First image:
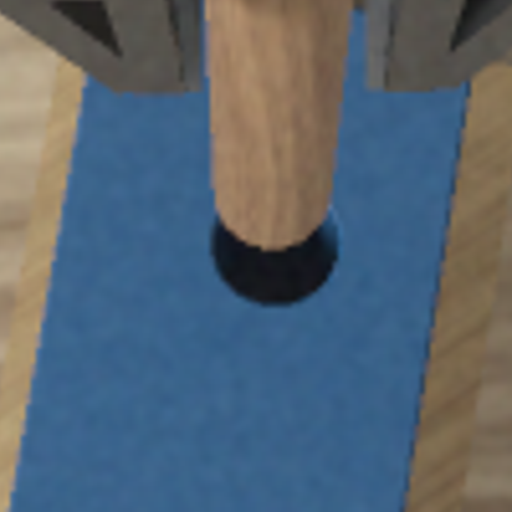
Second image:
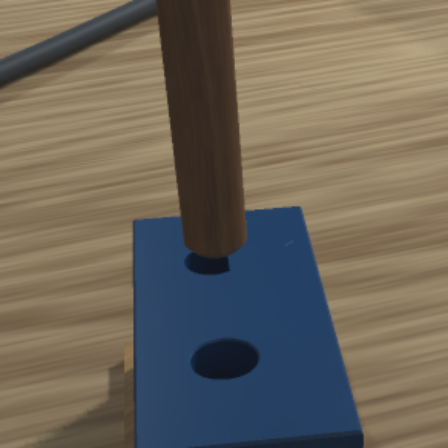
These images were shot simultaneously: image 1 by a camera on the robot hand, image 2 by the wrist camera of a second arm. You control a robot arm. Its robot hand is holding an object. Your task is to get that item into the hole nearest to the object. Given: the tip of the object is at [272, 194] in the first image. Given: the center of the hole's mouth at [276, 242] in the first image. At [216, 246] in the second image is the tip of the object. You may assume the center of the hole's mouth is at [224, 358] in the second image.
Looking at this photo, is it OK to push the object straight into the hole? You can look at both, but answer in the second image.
Yes. It's lined up and straight, so push it straight in.
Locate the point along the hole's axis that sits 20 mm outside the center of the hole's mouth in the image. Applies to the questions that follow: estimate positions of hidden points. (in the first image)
[277, 179]
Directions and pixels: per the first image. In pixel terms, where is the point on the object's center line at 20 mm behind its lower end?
[274, 120]
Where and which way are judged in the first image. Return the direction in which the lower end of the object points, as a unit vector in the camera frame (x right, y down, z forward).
[0.04, 0.18, 0.98]
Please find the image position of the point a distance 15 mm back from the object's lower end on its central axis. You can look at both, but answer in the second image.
[205, 132]
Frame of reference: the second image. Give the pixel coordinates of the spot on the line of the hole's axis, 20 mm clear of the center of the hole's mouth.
[211, 225]
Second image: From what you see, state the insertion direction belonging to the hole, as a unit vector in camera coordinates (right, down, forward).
[0.02, 0.76, 0.65]
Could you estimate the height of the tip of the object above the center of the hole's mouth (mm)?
16.9
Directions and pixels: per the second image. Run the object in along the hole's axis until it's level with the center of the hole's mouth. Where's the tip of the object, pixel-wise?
[226, 356]
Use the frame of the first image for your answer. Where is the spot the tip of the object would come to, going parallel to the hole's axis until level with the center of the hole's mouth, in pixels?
[271, 246]
